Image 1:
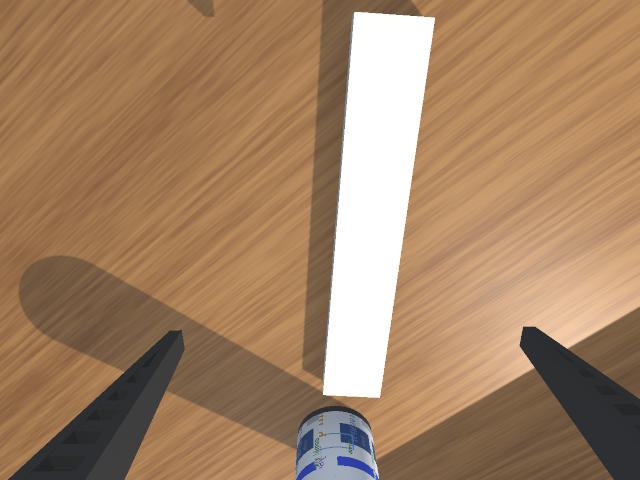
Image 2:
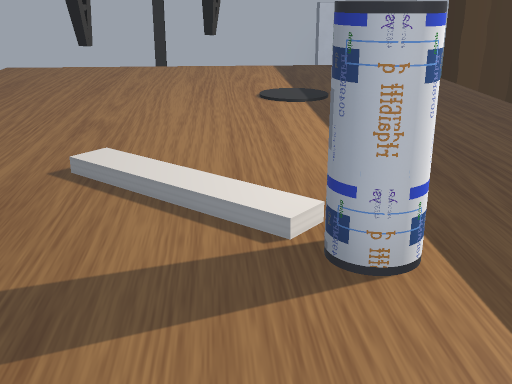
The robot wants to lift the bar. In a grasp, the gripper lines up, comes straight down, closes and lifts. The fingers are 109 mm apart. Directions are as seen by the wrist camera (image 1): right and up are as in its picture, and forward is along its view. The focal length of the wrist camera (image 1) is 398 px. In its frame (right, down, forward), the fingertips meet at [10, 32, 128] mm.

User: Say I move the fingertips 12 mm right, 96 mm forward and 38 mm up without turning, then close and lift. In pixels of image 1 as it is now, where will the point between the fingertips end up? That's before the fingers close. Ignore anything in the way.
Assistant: [359, 229]

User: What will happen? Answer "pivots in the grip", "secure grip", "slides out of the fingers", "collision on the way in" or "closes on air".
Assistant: secure grip
